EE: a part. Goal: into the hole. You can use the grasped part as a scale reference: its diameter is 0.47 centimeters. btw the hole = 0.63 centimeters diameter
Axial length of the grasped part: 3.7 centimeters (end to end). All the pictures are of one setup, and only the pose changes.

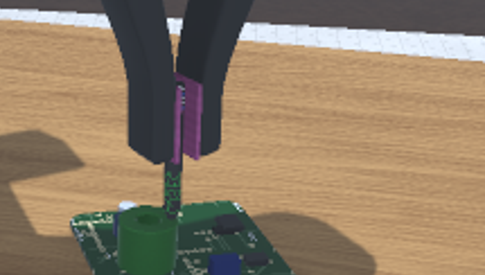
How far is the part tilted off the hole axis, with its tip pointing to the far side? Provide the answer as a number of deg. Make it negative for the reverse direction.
-4
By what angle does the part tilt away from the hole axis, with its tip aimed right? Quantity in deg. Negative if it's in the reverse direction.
1
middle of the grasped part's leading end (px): (171, 218)
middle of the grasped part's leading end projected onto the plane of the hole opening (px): (171, 220)
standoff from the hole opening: 0.6 mm

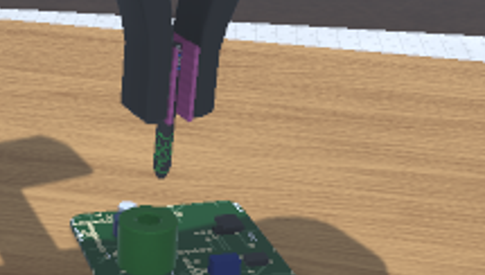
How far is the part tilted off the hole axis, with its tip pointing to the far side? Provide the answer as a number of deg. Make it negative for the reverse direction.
-1
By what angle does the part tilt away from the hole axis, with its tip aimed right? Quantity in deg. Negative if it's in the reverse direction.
-2
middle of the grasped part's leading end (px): (160, 177)
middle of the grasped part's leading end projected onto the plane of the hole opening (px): (159, 210)
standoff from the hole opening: 9.9 mm

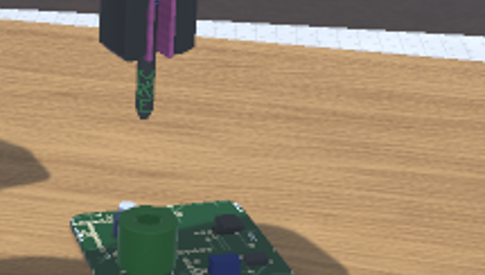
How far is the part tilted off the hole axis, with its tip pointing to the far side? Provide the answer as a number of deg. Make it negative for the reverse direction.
0
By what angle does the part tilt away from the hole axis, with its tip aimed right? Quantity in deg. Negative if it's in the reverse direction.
0
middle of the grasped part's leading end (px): (143, 118)
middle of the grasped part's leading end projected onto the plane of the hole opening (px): (139, 211)
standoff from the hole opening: 26.7 mm

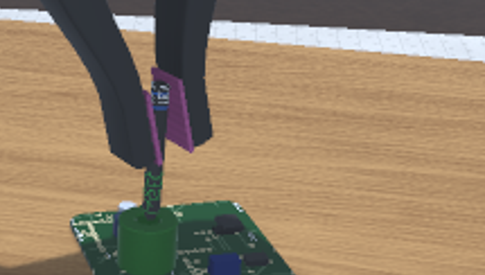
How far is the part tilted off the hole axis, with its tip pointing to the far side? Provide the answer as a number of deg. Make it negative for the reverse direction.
-5
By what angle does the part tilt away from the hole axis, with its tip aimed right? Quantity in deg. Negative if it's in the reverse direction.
-1
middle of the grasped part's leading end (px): (150, 218)
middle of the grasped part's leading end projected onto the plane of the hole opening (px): (150, 222)
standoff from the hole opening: 1.1 mm

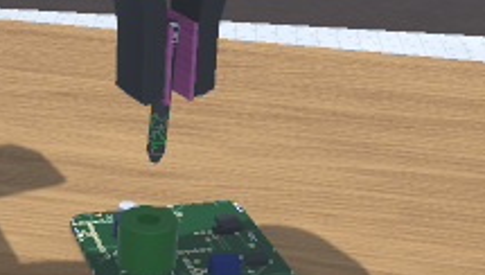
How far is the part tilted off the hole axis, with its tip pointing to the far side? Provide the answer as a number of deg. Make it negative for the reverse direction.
-5
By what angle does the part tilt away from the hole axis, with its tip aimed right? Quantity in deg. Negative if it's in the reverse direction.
-3
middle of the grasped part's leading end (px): (154, 161)
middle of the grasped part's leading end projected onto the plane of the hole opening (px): (151, 220)
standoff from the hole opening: 17.0 mm

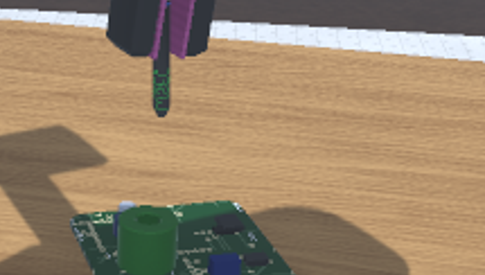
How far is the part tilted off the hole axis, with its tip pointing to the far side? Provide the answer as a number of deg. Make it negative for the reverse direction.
2
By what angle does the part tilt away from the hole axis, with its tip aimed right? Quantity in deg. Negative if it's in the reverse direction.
3
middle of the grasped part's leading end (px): (161, 115)
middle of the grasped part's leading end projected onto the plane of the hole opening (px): (157, 203)
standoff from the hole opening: 25.4 mm

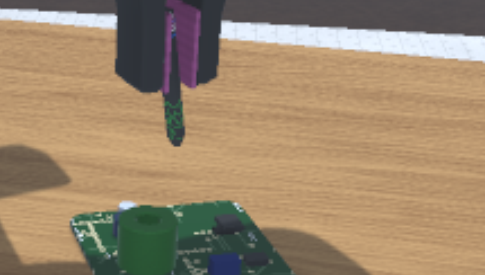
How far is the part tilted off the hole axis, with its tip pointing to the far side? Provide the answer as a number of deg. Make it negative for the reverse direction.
5
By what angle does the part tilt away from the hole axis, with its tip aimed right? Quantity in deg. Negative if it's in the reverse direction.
8
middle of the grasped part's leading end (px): (176, 144)
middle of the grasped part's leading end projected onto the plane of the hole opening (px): (172, 215)
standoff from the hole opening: 20.3 mm

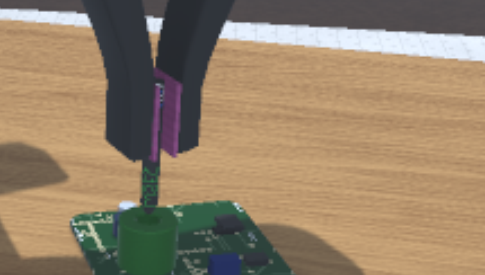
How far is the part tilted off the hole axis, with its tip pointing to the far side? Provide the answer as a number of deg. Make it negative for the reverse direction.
0
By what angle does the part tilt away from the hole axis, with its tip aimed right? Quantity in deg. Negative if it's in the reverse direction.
0
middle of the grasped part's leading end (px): (148, 212)
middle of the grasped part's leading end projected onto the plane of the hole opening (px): (148, 218)
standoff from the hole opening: 1.9 mm
